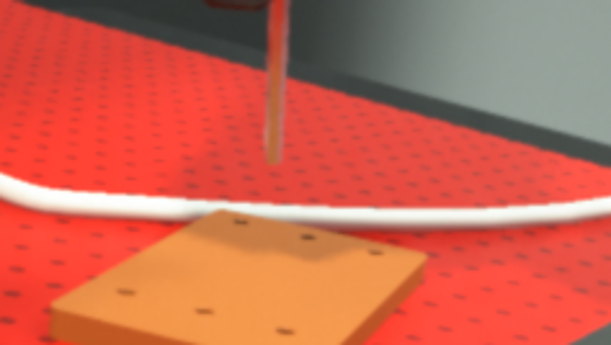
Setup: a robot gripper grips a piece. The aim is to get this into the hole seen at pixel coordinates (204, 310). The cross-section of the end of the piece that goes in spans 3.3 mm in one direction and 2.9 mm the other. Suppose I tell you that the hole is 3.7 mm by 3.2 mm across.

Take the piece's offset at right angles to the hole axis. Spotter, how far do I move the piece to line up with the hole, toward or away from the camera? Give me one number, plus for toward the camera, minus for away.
+26.7 mm
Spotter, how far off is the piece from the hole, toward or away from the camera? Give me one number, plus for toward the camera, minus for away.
-26.7 mm
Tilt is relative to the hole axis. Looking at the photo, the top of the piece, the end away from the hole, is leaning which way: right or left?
left
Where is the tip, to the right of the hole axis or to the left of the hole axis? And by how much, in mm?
Right, 8.0 mm
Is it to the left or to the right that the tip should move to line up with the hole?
Left
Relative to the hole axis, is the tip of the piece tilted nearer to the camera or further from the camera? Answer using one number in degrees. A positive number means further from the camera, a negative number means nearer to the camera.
+19
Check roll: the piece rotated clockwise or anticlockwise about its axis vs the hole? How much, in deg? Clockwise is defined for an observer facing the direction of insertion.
Can't tell exactly from this view: probably between 24 degrees clockwise and 41 degrees anticlockwise. I'd look again from closer, or from another side.
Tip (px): (272, 161)
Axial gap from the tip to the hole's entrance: 20.5 mm
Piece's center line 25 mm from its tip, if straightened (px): (296, 12)
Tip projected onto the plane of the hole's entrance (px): (255, 273)
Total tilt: 20 degrees
